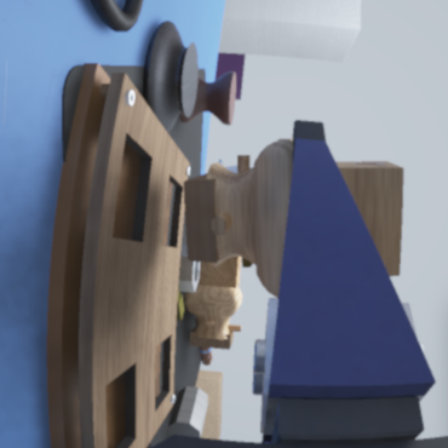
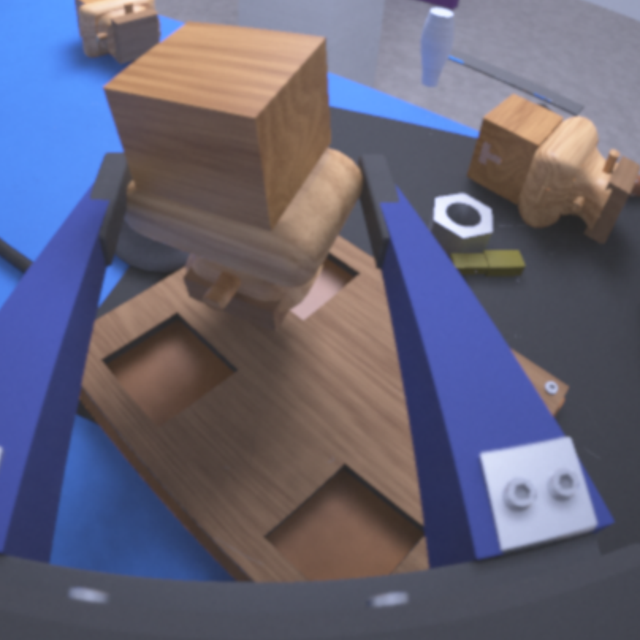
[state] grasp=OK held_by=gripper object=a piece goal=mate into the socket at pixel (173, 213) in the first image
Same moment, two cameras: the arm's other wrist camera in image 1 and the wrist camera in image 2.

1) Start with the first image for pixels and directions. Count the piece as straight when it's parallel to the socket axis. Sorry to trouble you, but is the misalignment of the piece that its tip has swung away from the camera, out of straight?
Yes

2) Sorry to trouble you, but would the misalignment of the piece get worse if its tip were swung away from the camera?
Yes

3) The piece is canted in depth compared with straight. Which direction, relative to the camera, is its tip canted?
Away from the camera

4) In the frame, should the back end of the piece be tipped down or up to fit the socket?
down

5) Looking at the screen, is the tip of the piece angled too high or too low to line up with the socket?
Too low

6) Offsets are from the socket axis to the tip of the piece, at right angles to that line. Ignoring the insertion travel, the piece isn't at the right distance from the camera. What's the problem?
It's too close to the camera.

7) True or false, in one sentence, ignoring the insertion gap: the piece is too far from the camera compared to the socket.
False, it is not too far from the camera.
